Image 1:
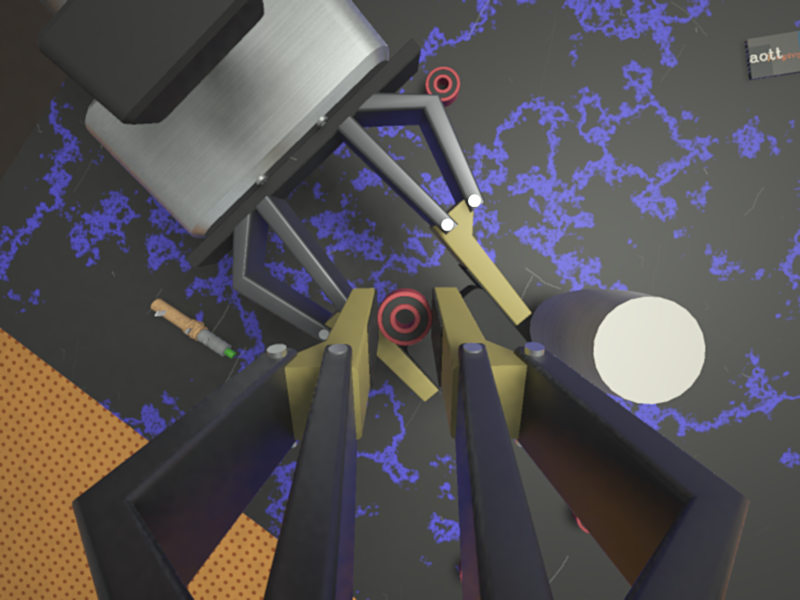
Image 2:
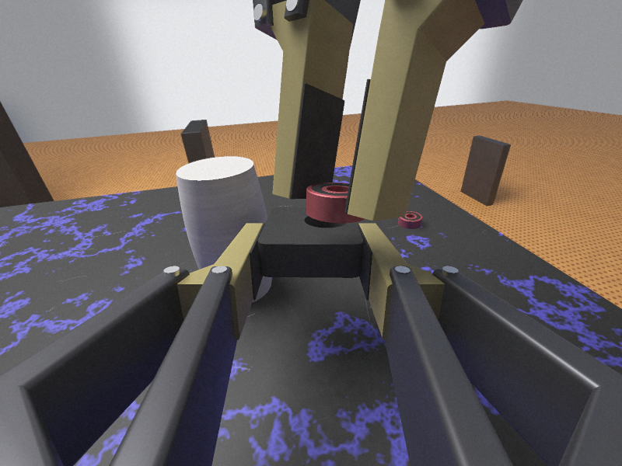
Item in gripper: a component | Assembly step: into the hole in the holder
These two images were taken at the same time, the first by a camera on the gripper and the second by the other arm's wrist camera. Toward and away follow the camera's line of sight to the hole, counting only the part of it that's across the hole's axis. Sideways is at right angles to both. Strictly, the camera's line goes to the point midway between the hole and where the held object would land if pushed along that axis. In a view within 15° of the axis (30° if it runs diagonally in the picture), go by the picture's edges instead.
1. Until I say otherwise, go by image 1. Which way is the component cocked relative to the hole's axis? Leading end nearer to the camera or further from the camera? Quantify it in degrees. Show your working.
If it were straight, the component would be seen about 11° from end-on
It's seen about 13° from end-on
Its back end leans 13 - 11 = 2° further from the camera, so its leading end points nearer to the camera
Answer: 2 degrees nearer
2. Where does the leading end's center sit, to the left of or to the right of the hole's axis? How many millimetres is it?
17.0 mm left
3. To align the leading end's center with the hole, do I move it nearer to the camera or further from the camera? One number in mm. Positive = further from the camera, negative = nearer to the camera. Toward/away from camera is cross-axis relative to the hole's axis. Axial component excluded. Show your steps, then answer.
Image 1: leading end at [404, 314], hole at [468, 372]
Image 2: leading end at [337, 212], hole at [325, 220]
Let g be the gap along the axis, d the offset away from image 1's camera, and s the offset to the right in image 1
s ≈ -17.0 mm
In image 1 it looks -31.7 mm out along the axis: 0.38 g + 0.92 d + 0.11 s = -31.7
In image 2 it looks 2.6 mm out along the axis: 0.94 g + 0.32 d + 0.1 s = 2.6
Solving: g = 18.2 mm, d = -39.9 mm
Answer: 39.9
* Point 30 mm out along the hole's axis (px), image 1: [482, 400]
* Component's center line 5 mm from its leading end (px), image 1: [404, 317]
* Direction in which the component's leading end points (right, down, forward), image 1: [0.01, -0.18, 0.98]
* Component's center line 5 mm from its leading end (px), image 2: [337, 198]
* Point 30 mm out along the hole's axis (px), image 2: [327, 159]
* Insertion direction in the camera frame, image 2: [0.00, 0.92, 0.38]
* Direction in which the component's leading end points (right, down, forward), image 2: [-0.02, 0.93, 0.37]
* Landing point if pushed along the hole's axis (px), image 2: [335, 260]
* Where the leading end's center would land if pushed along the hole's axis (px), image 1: [404, 306]
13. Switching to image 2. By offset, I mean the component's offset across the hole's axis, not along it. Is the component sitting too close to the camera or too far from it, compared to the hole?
Too close
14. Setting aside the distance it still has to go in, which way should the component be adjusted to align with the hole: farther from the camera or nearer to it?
Farther
